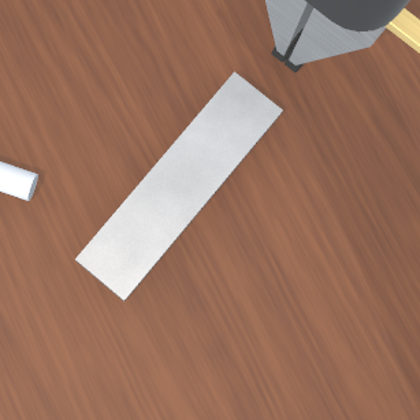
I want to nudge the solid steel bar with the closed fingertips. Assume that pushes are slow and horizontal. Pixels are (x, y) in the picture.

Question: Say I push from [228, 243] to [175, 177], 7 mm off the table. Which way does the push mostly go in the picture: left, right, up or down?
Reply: up

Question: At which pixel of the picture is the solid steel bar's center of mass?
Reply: [179, 185]

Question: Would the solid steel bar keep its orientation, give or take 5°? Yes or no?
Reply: Yes
